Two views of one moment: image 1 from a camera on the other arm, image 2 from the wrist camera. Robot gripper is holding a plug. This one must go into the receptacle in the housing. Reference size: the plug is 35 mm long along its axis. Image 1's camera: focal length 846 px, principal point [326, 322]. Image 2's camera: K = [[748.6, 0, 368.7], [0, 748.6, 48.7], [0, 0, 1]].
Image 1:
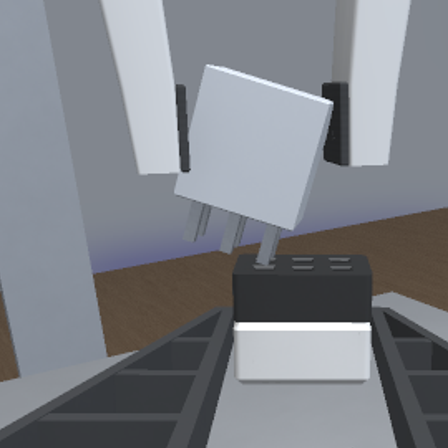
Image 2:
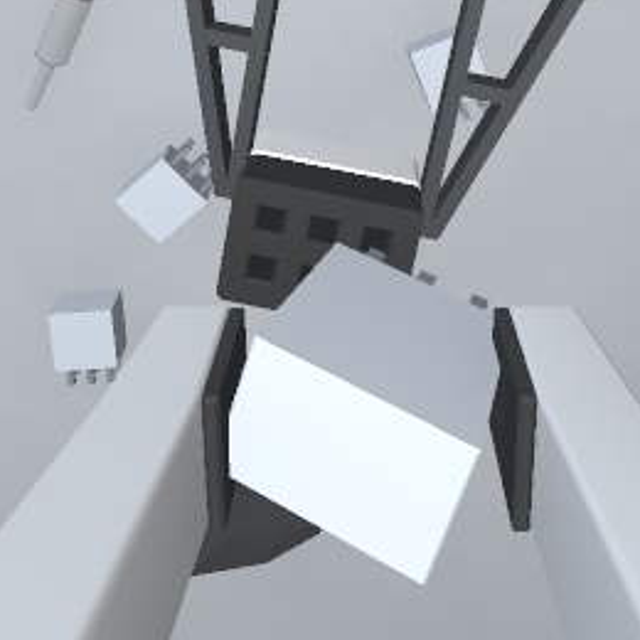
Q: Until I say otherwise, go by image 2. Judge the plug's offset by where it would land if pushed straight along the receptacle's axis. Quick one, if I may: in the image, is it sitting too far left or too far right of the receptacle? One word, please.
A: right
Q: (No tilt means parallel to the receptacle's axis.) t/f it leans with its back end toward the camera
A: true
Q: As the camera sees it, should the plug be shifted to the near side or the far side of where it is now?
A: the near side
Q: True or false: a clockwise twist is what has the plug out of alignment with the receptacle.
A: True
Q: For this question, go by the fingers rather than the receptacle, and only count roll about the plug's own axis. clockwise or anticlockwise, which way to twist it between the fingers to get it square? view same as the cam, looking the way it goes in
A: anticlockwise
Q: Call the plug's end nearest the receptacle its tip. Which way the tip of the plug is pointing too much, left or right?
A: It points too much to the right.
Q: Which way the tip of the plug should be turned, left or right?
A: It should be turned to the left.
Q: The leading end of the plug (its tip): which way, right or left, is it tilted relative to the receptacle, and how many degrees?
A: Right, 16°
